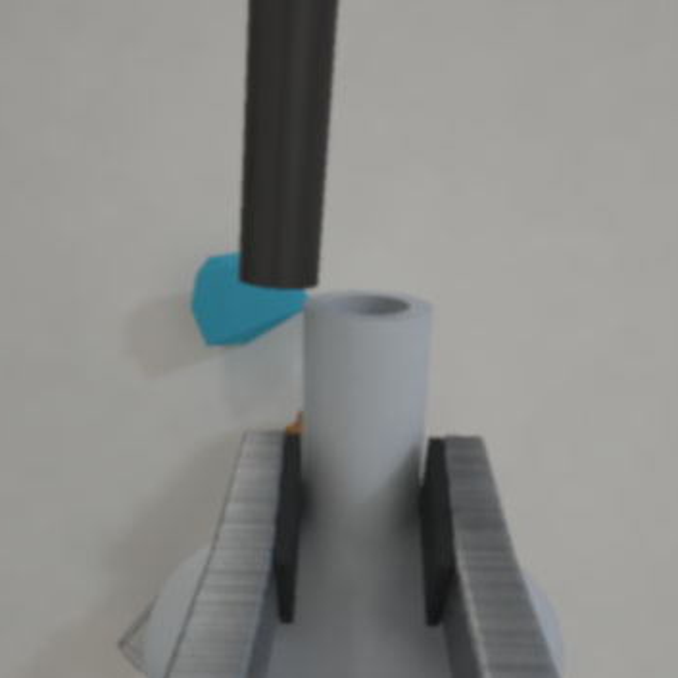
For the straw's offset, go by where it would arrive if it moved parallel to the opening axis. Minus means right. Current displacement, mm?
12.0 mm

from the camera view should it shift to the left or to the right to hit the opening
to the right

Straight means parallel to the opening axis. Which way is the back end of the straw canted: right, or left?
It's canted right.

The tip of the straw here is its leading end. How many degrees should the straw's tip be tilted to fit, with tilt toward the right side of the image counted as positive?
3°

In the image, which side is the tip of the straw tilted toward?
Left

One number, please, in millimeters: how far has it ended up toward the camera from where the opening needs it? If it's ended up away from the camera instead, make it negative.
+2.3 mm

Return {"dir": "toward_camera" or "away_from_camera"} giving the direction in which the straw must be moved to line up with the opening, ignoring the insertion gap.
{"dir": "away_from_camera"}

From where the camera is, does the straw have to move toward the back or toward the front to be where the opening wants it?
back
